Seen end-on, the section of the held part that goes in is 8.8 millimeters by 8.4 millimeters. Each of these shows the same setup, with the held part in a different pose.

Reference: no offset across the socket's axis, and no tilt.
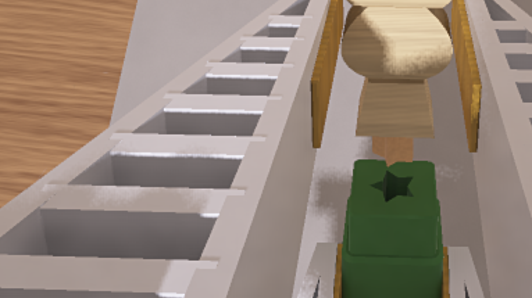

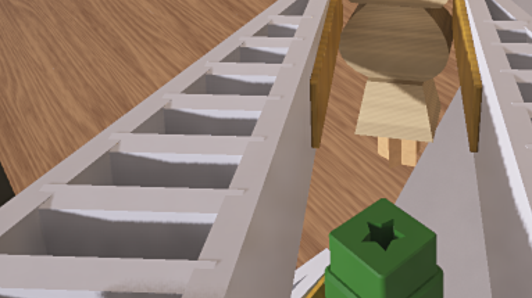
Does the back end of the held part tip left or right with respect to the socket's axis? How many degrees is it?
0°
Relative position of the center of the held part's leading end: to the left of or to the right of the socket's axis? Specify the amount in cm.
right, 0.4 cm

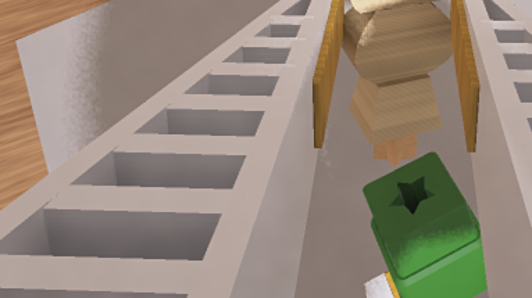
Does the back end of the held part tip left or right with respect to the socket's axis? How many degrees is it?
right, 19°
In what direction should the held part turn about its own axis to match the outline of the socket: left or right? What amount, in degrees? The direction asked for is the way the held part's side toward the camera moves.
left, 3°
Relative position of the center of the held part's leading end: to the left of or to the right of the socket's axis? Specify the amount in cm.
0.0 cm

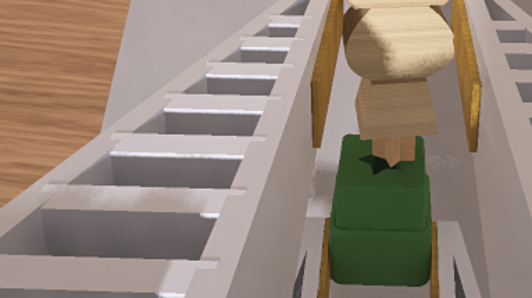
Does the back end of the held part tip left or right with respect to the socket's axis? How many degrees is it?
0°
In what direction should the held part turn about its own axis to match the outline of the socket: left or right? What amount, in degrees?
left, 9°
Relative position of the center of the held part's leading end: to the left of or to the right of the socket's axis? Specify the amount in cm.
right, 0.3 cm

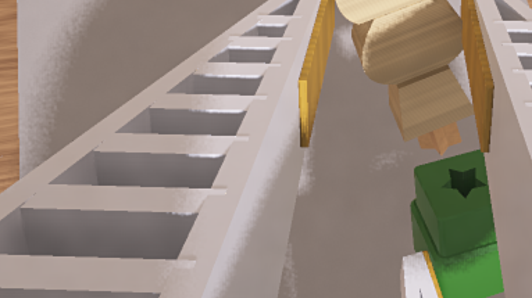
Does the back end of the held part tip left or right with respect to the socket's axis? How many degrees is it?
left, 11°
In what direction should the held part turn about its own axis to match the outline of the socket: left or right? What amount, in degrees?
right, 3°
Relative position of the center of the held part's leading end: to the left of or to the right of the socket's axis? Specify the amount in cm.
left, 0.4 cm

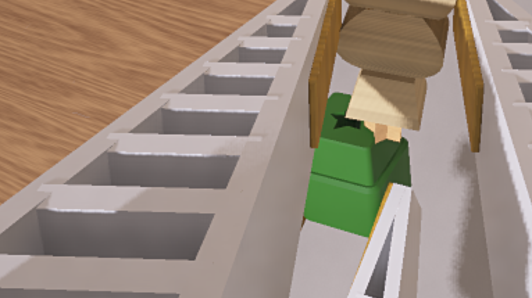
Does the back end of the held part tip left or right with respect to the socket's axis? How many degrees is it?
right, 7°
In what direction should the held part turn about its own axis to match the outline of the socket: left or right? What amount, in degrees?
left, 14°
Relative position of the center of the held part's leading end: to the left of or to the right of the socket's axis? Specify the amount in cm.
right, 0.8 cm

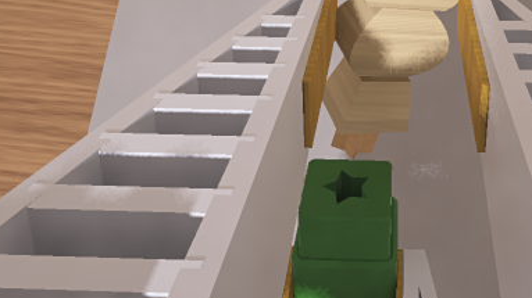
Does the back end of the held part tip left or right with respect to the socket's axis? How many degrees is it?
right, 17°
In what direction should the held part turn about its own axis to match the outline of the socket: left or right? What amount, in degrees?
left, 26°
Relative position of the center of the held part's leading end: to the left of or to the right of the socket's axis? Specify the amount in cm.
right, 0.1 cm
